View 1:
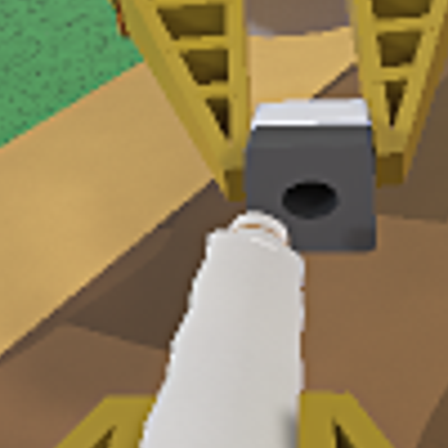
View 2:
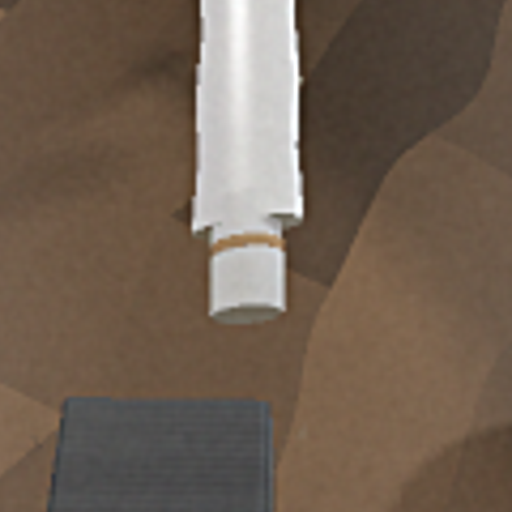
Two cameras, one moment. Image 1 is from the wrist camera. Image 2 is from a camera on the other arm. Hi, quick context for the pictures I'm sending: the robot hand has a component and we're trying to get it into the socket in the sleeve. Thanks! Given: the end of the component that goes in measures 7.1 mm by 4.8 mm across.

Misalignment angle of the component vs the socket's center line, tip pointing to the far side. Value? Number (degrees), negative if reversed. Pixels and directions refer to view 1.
7.0
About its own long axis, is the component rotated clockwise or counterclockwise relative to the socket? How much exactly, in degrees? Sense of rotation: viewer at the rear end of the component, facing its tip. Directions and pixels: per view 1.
Clockwise, 19.7 degrees
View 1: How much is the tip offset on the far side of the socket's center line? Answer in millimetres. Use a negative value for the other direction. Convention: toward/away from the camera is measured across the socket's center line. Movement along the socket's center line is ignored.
0.7
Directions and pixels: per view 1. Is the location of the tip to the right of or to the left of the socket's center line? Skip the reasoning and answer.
Left
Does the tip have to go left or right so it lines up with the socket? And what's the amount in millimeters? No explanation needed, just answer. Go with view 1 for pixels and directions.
Right, 5.8 mm
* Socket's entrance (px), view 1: [310, 200]
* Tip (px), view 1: [260, 232]
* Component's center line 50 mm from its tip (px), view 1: [230, 403]
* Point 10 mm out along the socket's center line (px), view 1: [307, 229]
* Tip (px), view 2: [246, 314]
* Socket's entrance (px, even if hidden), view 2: [174, 433]
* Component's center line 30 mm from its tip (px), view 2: [247, 48]
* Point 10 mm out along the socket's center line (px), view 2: [183, 327]
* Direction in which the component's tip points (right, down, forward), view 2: [0.00, 0.84, -0.54]
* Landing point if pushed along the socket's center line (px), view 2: [241, 434]
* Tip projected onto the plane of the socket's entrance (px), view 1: [266, 200]
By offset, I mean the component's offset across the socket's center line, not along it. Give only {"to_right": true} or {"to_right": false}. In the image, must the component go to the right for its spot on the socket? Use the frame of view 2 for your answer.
{"to_right": false}
